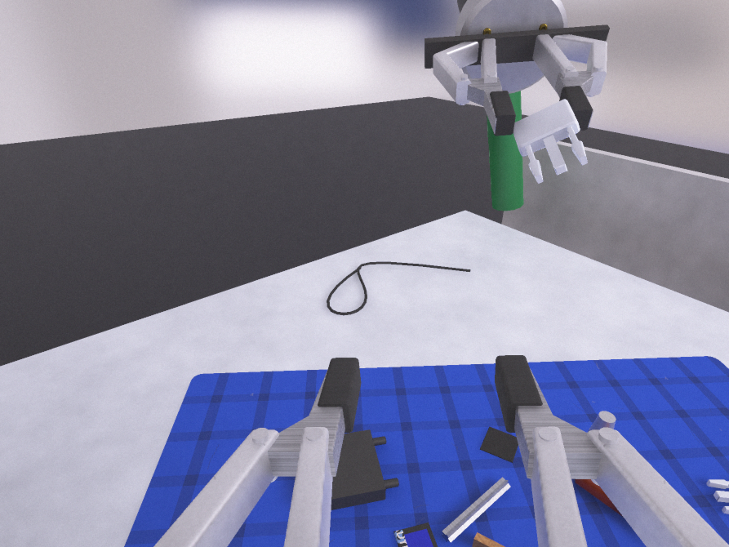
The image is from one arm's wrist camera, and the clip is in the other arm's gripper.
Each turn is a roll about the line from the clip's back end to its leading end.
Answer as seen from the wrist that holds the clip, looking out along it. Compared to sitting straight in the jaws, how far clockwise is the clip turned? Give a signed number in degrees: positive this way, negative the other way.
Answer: 26
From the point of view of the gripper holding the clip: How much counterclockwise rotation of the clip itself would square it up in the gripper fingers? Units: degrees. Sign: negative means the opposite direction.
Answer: 26
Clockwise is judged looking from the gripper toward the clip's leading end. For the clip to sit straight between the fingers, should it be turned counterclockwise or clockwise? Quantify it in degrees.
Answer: counterclockwise, 26°
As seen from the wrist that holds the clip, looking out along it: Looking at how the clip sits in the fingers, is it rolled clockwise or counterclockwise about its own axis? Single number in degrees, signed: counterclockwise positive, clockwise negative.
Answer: -26
